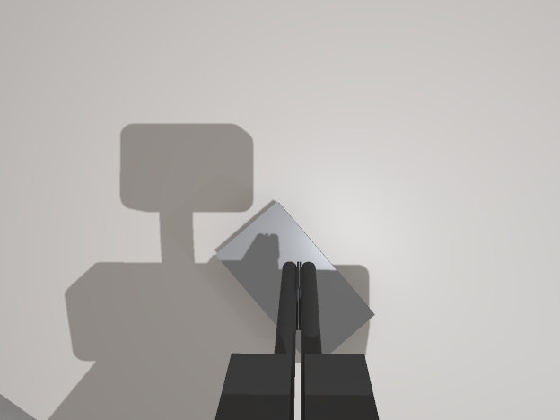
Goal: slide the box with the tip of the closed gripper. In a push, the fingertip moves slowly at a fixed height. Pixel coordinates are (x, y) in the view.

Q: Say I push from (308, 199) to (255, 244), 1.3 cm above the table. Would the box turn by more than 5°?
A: Yes
